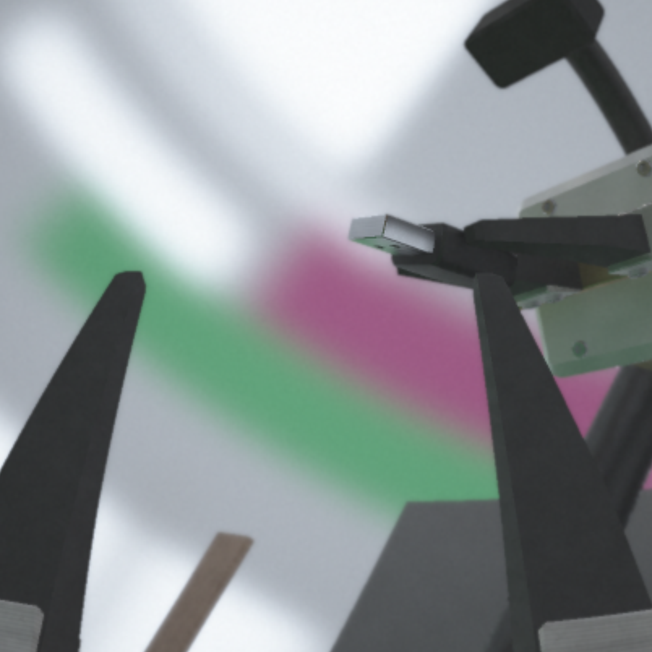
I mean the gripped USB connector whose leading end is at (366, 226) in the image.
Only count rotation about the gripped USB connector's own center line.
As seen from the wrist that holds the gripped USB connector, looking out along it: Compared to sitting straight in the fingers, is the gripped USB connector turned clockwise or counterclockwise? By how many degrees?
Counterclockwise, 16.8°

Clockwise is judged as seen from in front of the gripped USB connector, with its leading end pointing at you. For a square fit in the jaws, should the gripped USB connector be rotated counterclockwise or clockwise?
Counterclockwise

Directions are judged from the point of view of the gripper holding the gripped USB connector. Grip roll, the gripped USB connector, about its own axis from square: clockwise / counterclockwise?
Counterclockwise

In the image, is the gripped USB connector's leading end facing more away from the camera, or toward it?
Toward

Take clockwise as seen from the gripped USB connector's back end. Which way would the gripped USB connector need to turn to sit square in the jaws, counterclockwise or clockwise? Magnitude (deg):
Clockwise, 16.8°
